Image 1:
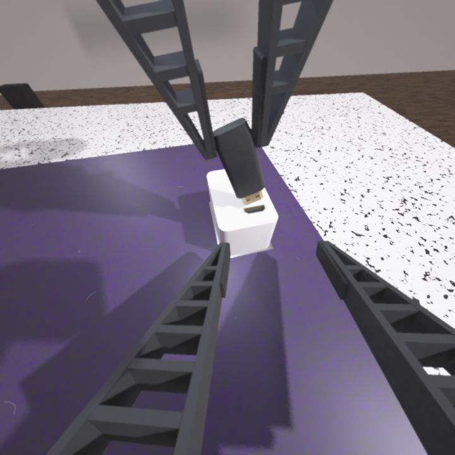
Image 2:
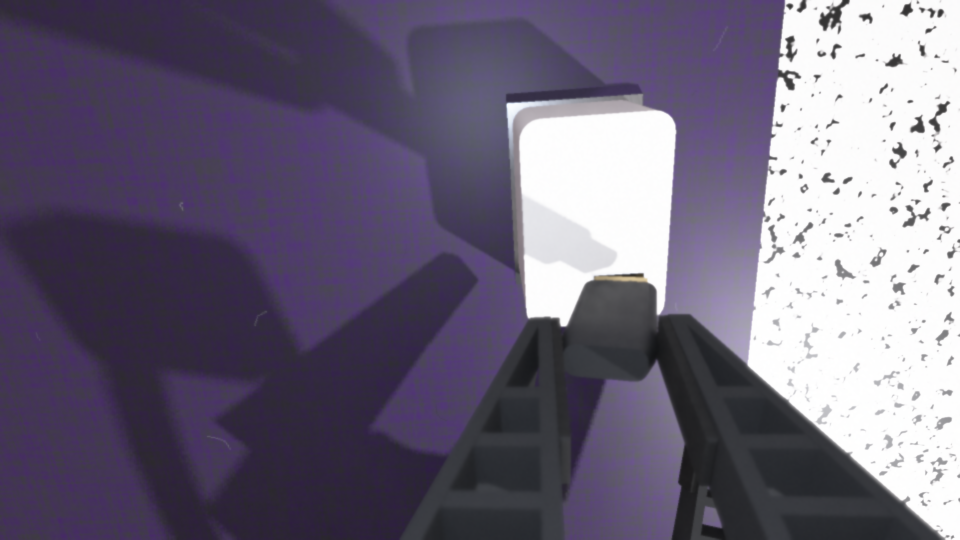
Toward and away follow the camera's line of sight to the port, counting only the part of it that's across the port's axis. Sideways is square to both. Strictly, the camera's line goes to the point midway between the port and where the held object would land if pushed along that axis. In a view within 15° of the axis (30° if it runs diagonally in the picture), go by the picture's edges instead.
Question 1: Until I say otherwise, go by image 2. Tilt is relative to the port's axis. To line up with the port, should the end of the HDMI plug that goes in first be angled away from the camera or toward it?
toward
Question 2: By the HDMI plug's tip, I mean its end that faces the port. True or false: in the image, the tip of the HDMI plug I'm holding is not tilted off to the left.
True
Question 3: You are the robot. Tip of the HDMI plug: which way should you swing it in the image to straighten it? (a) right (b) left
b
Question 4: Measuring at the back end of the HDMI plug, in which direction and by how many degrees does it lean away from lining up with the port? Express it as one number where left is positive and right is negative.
+12°
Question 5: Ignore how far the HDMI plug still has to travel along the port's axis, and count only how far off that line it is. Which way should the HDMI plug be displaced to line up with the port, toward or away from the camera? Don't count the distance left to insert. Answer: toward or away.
away
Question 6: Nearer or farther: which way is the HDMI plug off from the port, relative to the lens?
Nearer
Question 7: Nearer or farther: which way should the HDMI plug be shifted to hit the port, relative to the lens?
Farther
